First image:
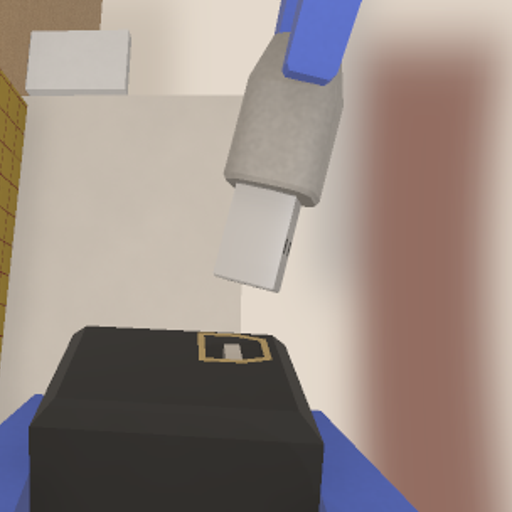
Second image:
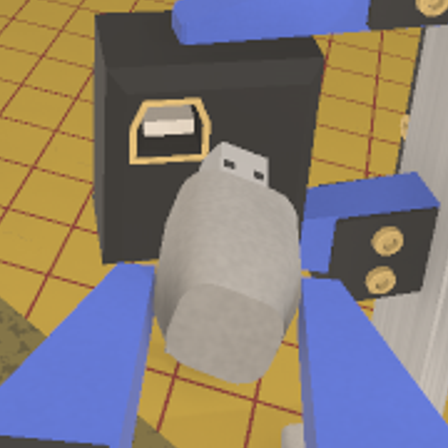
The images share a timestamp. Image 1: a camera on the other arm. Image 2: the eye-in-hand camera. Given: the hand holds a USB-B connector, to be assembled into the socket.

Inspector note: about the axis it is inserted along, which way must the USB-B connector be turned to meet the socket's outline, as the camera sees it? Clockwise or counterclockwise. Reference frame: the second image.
counterclockwise
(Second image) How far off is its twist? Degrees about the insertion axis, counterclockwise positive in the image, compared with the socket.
-18
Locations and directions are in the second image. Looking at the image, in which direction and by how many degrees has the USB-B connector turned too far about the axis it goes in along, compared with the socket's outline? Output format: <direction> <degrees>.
clockwise 18
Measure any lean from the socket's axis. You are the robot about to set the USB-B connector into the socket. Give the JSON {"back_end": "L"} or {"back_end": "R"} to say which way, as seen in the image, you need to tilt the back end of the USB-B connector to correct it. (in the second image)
{"back_end": "R"}
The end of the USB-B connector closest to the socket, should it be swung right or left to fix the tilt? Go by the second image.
It should be swung left.
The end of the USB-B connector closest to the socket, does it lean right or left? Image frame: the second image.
It leans right.
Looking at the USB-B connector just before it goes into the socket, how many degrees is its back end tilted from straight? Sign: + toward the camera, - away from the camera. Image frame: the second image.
+17°
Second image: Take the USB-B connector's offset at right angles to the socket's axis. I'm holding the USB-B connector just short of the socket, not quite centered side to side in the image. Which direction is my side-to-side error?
Rightward.
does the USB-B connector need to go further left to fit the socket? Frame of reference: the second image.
yes
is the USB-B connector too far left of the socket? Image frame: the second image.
no
